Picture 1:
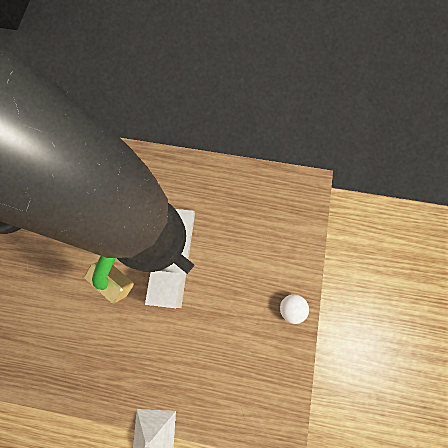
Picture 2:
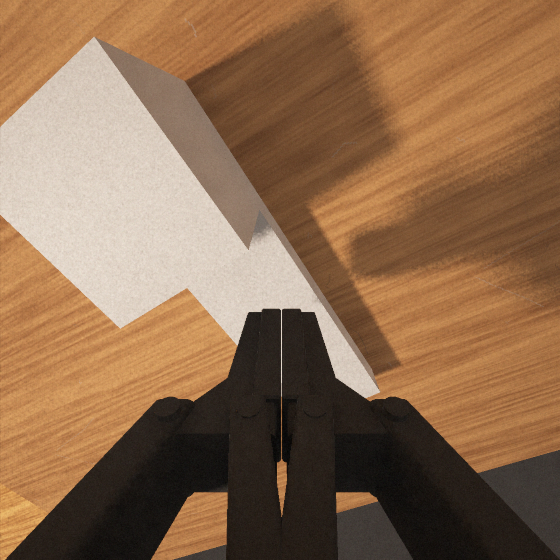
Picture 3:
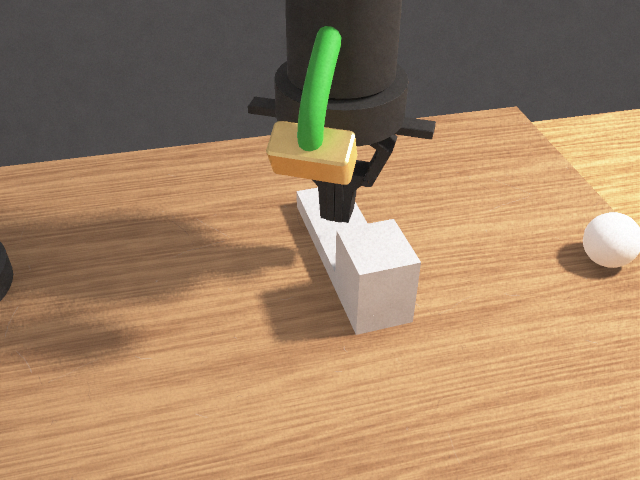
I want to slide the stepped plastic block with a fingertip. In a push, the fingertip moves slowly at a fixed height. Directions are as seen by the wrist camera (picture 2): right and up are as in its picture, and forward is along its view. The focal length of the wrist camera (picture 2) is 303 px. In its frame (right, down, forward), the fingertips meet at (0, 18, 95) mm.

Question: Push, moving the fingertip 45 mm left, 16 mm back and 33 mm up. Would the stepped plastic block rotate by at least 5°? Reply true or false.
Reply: false

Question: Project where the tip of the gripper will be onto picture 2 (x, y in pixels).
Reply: (109, 222)

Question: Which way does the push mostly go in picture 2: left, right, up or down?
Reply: left

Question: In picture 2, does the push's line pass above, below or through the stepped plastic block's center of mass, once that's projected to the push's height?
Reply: Through it

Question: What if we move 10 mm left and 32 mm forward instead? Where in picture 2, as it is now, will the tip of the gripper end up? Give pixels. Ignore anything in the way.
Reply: (258, 322)

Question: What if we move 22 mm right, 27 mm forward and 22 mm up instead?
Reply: (335, 270)

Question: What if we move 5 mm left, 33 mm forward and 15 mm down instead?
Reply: (269, 357)

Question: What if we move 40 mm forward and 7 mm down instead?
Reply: (281, 335)

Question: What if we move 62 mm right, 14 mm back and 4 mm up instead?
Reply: (513, 330)

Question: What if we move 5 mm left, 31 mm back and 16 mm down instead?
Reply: (260, 439)

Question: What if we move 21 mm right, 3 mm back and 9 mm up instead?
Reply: (352, 308)

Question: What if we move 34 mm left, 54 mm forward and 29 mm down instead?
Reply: (212, 376)
